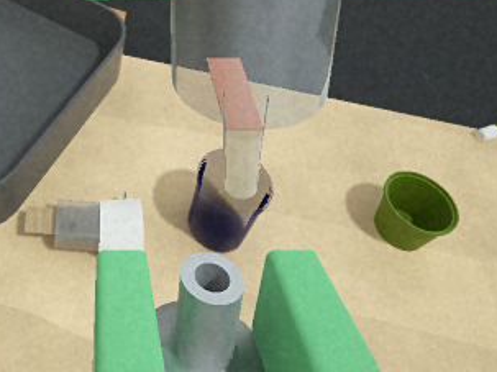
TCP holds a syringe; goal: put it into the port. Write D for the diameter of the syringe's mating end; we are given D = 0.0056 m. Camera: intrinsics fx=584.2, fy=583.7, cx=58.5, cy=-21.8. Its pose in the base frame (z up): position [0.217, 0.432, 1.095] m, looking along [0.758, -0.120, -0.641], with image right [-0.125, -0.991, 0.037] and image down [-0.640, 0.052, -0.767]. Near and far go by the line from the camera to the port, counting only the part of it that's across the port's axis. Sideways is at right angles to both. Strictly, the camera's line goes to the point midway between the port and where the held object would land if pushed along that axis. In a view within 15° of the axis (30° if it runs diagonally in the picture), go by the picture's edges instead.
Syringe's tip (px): (240, 186)
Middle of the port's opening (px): (212, 277)
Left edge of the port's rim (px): (194, 272)
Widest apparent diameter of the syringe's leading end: 34 px
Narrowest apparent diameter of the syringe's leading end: 24 px
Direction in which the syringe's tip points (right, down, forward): [0.10, 0.88, 0.46]
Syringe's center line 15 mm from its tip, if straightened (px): (252, 96)
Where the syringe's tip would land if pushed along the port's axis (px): (219, 332)
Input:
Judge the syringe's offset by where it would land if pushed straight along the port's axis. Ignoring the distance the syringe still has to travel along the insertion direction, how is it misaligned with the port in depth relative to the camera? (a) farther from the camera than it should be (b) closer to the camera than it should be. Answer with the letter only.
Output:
b
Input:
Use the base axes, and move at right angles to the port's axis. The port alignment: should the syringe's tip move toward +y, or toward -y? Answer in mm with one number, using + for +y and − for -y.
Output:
-3
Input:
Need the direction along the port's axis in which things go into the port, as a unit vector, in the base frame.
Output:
[-0.31, 0.00, -0.95]
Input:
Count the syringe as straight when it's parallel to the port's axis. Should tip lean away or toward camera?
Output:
toward
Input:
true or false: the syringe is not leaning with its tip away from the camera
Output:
false
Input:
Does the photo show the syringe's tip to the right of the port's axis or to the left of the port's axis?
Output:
Right
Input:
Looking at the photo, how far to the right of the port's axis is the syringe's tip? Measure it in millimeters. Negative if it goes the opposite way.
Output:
2
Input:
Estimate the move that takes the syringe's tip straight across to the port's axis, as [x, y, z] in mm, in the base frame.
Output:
[9.7, -2.8, -3.1]
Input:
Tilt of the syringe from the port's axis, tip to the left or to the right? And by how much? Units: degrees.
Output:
3 degrees right
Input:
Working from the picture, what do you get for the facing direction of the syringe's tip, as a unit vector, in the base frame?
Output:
[-0.22, -0.11, -0.97]
